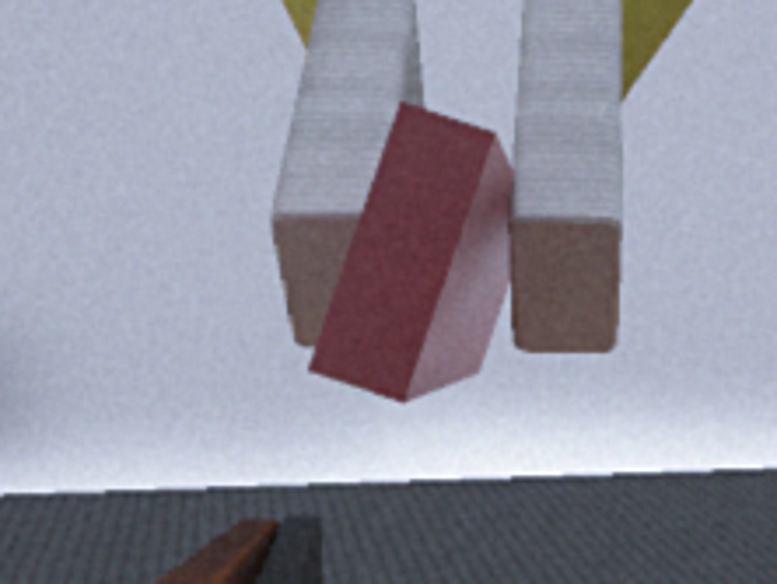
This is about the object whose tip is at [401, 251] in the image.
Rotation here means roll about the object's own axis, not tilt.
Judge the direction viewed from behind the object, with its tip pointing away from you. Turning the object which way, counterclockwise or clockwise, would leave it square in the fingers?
Clockwise
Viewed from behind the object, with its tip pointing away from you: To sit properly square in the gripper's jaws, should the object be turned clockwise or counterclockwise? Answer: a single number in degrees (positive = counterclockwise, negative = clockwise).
-18
